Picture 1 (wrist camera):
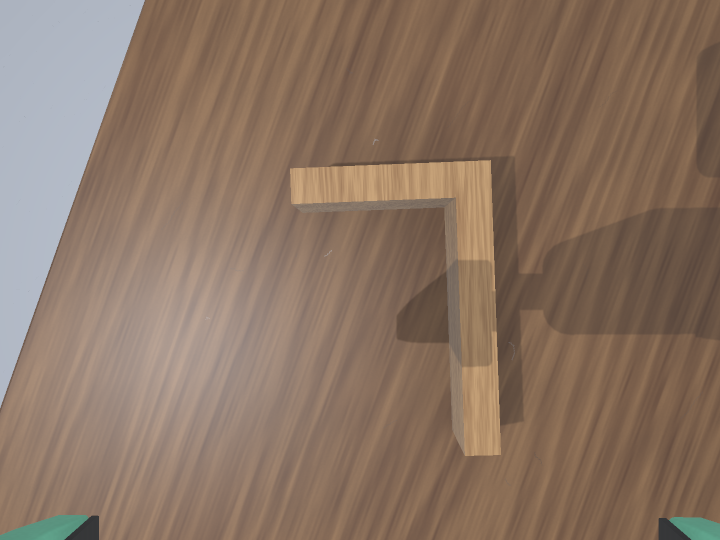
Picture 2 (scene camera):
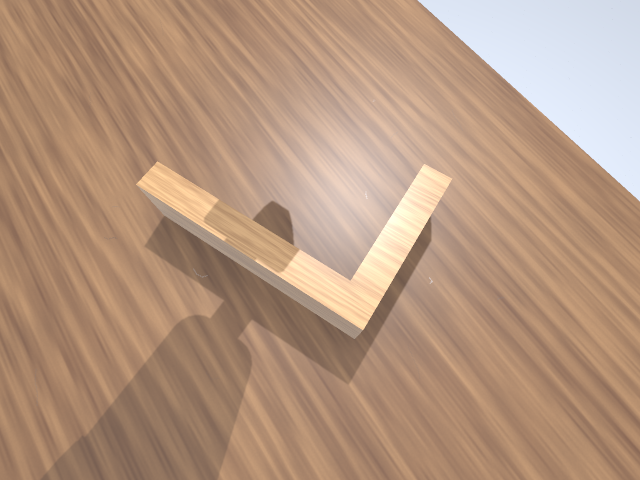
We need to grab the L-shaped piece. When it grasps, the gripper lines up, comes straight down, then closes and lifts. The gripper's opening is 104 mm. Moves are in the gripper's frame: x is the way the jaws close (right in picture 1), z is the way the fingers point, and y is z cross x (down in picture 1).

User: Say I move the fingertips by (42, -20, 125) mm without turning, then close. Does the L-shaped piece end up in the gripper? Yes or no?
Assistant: Yes
